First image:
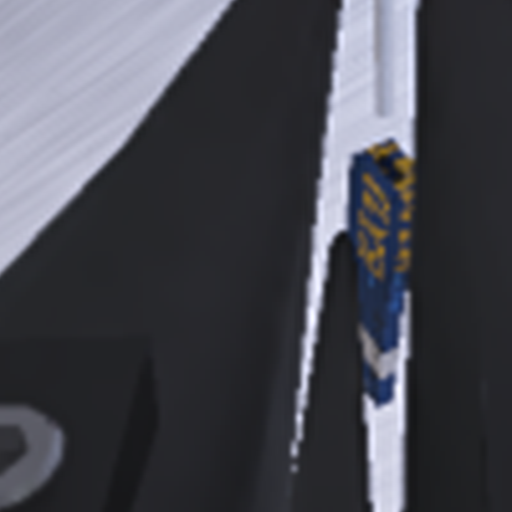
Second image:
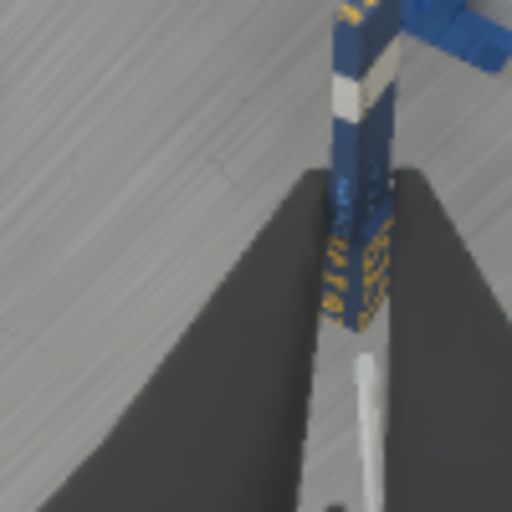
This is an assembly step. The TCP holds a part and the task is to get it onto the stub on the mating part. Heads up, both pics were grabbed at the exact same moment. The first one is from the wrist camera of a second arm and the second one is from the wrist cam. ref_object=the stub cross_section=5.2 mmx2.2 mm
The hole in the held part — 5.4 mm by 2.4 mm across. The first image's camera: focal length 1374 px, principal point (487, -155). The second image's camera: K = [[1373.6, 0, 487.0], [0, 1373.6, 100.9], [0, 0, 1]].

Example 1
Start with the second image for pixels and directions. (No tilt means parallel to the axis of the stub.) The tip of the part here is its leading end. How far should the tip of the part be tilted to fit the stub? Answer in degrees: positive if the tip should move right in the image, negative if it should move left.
+4°
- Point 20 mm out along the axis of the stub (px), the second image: (357, 241)
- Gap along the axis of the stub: 12.8 mm

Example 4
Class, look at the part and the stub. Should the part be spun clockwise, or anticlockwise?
anticlockwise
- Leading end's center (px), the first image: (390, 168)
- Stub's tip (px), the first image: (385, 101)

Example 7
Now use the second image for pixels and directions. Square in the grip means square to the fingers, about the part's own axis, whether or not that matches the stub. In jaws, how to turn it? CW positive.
-27°
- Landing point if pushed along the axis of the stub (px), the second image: (361, 375)
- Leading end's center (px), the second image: (356, 296)
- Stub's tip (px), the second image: (365, 367)
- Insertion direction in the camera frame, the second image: [0.00, 0.83, 0.56]
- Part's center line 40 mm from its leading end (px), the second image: (367, 33)
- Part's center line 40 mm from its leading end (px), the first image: (372, 362)

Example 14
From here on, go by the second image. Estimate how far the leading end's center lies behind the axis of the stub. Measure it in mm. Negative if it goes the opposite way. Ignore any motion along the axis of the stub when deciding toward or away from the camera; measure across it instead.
-1.2

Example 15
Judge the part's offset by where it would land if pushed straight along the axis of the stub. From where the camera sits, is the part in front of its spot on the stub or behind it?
in front
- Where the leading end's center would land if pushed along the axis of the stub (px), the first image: (389, 109)

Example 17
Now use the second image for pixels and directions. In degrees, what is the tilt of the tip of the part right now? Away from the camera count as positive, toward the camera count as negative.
+10°

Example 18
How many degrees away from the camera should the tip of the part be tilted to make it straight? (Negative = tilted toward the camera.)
-10°
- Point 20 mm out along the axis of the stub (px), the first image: (386, 191)
